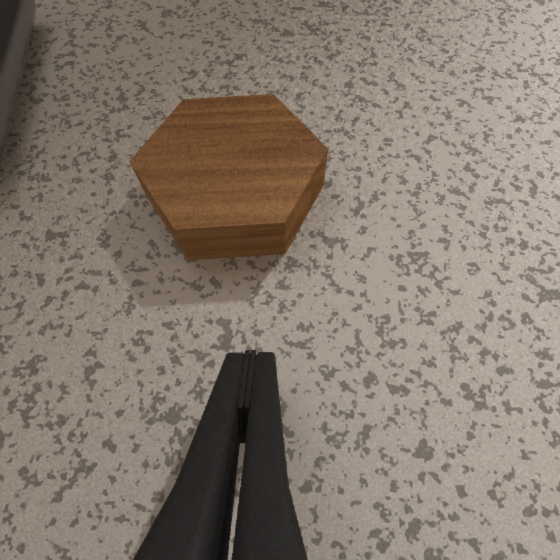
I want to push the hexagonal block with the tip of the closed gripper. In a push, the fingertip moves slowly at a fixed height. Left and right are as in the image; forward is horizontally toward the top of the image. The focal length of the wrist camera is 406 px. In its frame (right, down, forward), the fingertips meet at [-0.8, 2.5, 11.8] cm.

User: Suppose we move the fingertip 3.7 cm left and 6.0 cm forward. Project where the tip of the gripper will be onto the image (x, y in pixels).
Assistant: [152, 201]

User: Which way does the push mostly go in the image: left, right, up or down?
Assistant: up

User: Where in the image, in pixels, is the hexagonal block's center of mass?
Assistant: [232, 174]

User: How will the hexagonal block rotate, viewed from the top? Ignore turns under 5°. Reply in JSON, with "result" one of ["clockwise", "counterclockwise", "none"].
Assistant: {"result": "clockwise"}
